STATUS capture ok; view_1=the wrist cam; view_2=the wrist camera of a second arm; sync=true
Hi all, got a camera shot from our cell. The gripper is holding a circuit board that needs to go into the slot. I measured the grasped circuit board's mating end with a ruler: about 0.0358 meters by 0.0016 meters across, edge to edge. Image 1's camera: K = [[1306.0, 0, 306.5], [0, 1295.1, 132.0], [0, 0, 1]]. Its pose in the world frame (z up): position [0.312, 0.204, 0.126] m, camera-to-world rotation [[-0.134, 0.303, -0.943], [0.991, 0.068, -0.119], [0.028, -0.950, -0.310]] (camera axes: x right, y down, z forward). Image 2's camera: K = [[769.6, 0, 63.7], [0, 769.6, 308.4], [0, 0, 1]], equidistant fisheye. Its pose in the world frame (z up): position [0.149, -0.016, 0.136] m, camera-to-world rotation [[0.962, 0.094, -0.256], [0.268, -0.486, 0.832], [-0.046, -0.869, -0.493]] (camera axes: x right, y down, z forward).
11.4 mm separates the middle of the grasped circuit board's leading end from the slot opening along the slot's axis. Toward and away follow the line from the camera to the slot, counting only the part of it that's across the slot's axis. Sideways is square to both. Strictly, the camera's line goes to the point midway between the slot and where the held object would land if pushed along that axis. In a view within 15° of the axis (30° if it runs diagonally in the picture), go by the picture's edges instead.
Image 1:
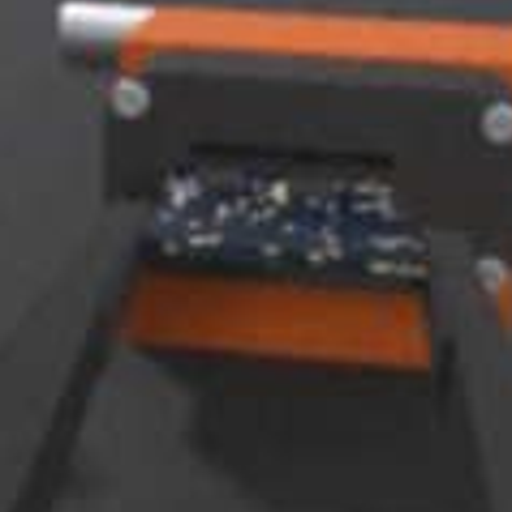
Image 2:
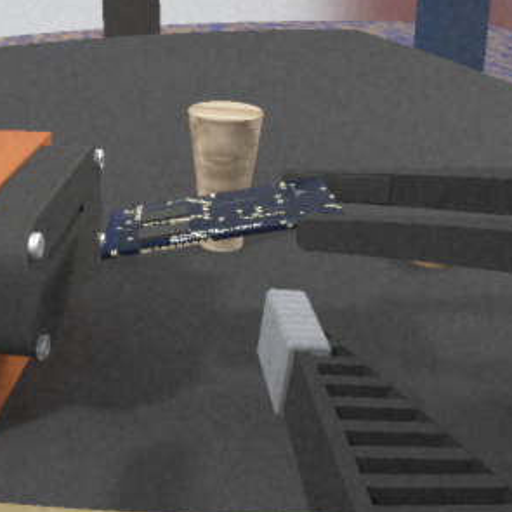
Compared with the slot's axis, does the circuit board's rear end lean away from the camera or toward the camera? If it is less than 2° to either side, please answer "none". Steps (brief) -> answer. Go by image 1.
Tip at (281, 177)
50 mm back along its center line: (284, 234)
If it were straight, that would be at (225, 300)
The difference has a component of 79.5 px toward the camera
At about 6.7 px/mm, that's 79.5 / 6.7 = 11.9 mm
Its rear end leans asin(11.9 / 50) = 14° that way, so its tip points away from the camera
So: toward
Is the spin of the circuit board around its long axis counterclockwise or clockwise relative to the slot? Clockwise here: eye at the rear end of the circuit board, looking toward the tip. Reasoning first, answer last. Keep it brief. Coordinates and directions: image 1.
Across its tip, its midline runs from (177, 167) to (385, 187)
Matched to the slot, that would run from (176, 174) to (385, 181)
So it's rolled about 4° clockwise
So: clockwise
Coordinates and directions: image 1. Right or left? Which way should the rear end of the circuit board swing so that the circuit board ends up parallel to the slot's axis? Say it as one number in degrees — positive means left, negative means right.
4
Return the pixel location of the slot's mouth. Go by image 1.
(291, 156)
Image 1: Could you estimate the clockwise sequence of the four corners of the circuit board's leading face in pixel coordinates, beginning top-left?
(177, 163), (385, 183), (384, 192), (176, 172)
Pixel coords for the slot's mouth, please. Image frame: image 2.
(66, 231)
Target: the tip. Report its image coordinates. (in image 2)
(106, 233)
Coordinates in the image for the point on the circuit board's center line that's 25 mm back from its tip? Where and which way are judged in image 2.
(195, 218)
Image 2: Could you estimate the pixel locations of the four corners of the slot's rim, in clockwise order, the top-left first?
(82, 202), (83, 211), (48, 264), (47, 254)
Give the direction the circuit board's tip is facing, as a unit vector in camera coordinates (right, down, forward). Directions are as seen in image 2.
[-0.96, 0.15, 0.22]
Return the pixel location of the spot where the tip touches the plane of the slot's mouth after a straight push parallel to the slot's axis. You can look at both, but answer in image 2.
(66, 231)
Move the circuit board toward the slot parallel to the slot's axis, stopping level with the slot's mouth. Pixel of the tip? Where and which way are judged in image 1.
(291, 156)
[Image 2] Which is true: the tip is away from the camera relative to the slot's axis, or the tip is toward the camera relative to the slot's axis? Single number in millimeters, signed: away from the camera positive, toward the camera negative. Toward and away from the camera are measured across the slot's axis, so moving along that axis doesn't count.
0.0
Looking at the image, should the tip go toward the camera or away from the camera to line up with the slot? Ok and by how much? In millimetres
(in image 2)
0.0 mm
